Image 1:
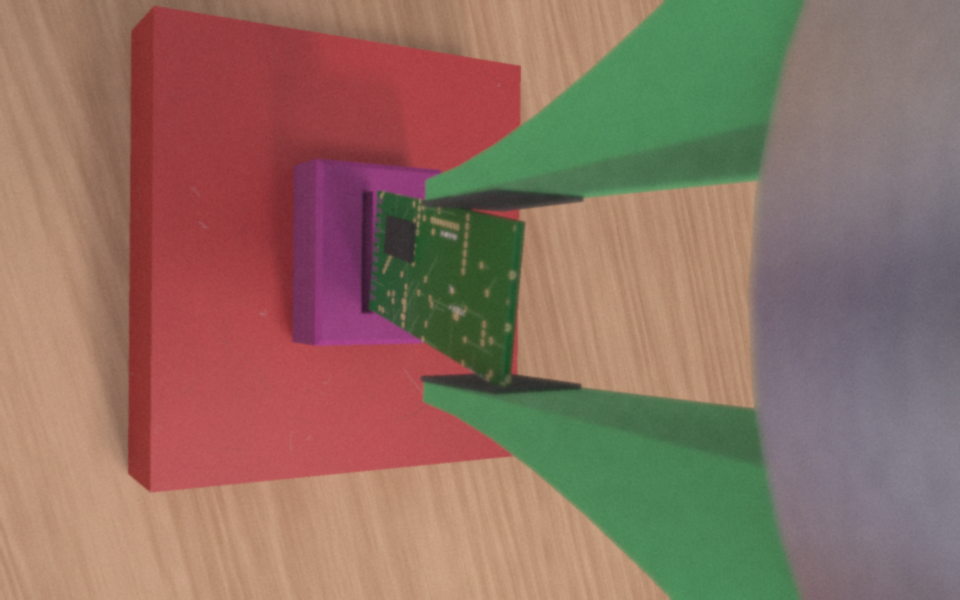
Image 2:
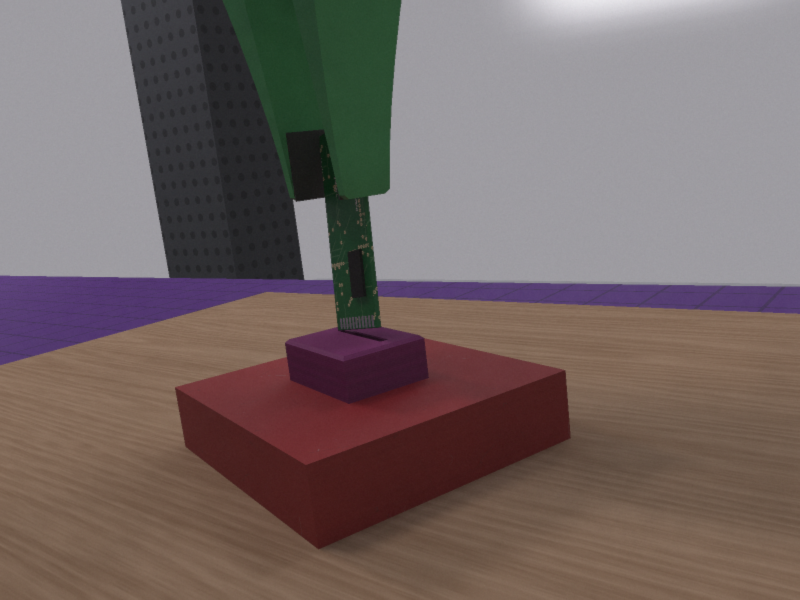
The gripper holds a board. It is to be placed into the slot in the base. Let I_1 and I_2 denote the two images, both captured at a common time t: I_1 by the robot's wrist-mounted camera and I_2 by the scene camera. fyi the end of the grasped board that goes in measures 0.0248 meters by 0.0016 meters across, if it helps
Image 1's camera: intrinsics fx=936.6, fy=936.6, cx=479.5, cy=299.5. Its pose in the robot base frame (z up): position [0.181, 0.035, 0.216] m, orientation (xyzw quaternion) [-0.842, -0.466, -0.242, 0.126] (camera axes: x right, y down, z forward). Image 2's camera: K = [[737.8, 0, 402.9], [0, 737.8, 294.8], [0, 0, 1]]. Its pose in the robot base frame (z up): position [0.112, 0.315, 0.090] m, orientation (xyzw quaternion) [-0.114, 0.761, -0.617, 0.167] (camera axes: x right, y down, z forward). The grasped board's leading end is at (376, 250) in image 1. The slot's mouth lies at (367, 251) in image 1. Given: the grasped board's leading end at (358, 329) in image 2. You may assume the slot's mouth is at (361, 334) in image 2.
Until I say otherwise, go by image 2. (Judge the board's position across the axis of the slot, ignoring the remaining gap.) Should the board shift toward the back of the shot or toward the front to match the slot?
Toward the back
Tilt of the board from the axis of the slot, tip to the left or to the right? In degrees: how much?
1.6° left
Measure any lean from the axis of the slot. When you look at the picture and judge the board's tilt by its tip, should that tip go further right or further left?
The tip should go further right.
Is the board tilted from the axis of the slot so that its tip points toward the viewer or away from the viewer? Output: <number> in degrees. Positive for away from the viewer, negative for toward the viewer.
-11.7
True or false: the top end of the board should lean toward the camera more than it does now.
True
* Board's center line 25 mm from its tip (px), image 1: (417, 267)
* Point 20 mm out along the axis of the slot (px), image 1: (411, 248)
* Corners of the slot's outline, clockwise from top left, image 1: (363, 189), (373, 190), (372, 312), (362, 312)
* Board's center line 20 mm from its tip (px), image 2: (352, 266)
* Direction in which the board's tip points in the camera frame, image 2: [0.10, 0.99, -0.02]
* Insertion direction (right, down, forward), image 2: [0.11, 0.98, 0.18]
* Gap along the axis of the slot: 2.2 mm
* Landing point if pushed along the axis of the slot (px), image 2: (359, 335)
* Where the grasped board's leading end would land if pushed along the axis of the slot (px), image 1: (372, 250)
